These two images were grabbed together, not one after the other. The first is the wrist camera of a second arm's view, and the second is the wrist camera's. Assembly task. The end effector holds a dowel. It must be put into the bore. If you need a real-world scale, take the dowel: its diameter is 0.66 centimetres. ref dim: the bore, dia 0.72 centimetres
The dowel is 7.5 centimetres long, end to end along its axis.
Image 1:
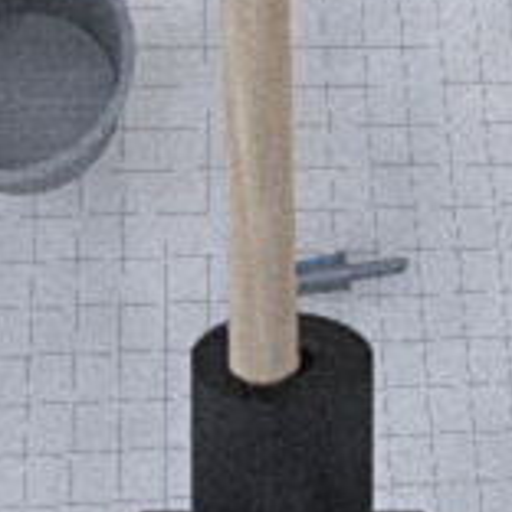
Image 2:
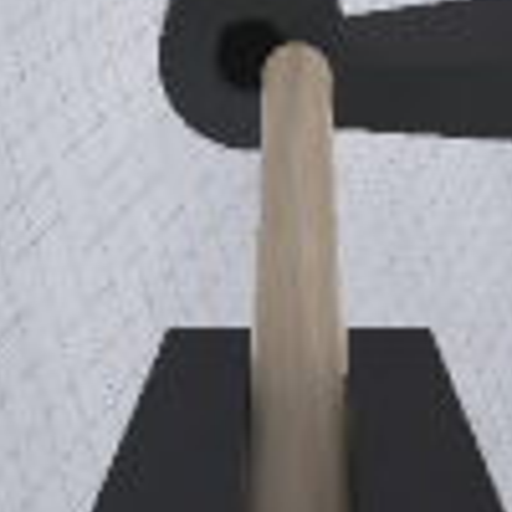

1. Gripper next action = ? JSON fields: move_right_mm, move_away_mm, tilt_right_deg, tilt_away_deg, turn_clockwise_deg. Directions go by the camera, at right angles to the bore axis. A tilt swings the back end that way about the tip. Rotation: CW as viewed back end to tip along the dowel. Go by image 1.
{"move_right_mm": 1.8, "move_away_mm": 4.3, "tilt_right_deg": 1, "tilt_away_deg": 0, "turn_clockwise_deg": 0}
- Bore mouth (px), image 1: (282, 354)
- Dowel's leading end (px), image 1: (264, 370)
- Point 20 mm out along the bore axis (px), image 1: (282, 164)
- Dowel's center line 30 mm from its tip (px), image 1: (256, 71)
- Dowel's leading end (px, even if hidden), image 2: (296, 72)
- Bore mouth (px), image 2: (251, 58)
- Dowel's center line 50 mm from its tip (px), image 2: (298, 380)
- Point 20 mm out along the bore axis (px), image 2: (245, 150)
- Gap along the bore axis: 0.7 mm
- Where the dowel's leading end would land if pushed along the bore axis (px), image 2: (296, 69)
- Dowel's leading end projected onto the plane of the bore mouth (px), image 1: (264, 376)
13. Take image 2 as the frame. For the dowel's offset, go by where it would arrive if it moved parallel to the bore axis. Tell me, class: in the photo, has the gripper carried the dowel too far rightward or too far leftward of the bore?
It has carried it too far rightward.
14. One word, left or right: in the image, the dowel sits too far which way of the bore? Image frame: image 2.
right
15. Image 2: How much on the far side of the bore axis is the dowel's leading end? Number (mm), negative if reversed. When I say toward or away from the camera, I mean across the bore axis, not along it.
1.0
